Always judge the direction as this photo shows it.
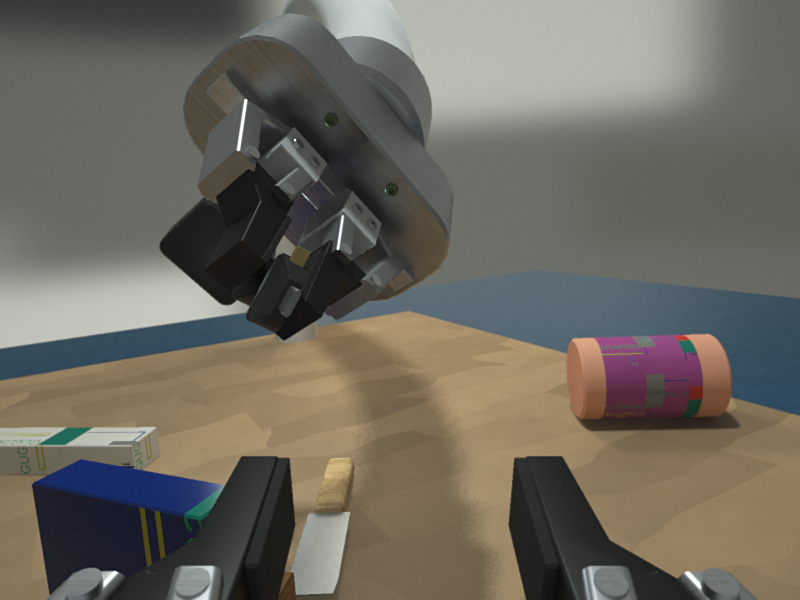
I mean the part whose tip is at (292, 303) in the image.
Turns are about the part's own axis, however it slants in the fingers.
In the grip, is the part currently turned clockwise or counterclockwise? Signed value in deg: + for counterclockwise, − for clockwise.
16

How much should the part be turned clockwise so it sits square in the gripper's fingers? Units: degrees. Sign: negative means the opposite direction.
16
